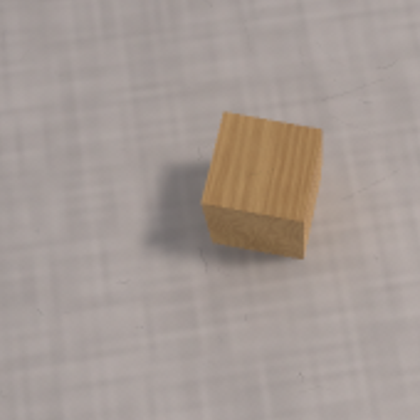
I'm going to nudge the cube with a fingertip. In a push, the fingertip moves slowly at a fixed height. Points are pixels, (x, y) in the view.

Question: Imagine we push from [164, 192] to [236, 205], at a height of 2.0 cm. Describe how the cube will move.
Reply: It slides, and turns counterclockwise by about 30° (seen from above).
